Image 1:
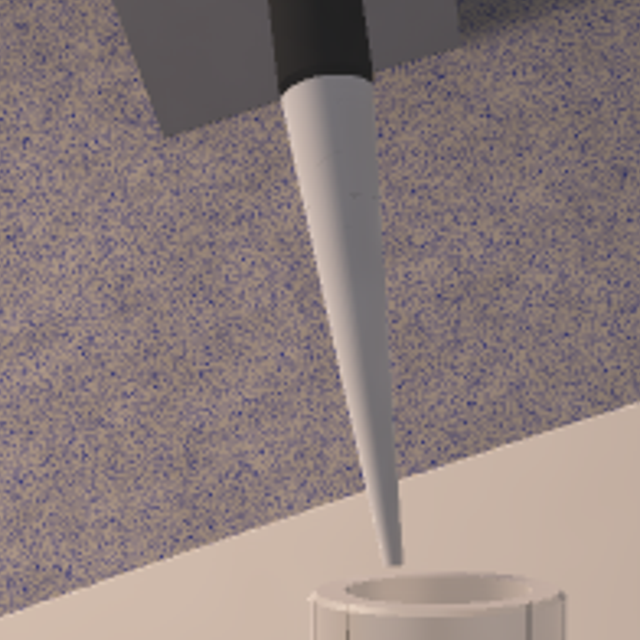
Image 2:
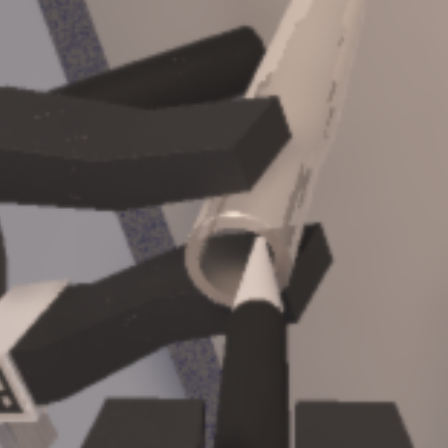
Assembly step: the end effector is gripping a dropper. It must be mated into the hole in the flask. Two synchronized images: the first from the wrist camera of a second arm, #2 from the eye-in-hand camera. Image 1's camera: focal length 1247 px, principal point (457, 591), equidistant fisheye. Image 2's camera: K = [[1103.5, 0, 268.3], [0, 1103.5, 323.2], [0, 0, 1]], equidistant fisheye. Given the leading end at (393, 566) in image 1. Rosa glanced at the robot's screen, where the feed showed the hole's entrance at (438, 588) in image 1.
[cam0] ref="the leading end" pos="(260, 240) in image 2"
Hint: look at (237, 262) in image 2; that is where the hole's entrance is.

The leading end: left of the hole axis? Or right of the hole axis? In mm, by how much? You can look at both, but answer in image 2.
2.4 mm right
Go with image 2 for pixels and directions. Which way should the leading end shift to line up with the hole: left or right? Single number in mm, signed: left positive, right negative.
2.4
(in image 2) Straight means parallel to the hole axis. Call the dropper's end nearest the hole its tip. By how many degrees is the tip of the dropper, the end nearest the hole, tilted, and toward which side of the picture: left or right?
4° to the left
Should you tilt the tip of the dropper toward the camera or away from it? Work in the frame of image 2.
toward
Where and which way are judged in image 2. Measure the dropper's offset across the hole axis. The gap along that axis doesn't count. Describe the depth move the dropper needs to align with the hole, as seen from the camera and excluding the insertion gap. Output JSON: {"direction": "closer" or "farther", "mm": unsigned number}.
{"direction": "farther", "mm": 5.7}
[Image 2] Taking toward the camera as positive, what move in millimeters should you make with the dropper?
-5.7 mm
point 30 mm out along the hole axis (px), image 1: (437, 149)
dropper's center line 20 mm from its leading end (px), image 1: (355, 301)
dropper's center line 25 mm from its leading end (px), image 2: (258, 292)
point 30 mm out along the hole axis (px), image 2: (200, 367)
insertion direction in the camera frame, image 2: [0.15, -0.53, 0.84]
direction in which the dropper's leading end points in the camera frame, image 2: [0.00, -0.35, 0.94]
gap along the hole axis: 0.8 mm
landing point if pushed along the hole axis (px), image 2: (261, 238)
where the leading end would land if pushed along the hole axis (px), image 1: (393, 577)
